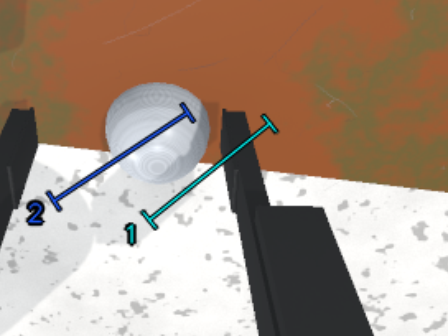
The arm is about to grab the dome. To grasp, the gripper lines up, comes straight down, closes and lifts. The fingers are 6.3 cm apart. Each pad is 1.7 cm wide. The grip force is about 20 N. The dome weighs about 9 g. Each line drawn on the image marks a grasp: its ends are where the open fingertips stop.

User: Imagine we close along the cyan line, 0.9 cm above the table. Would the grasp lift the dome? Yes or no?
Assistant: No
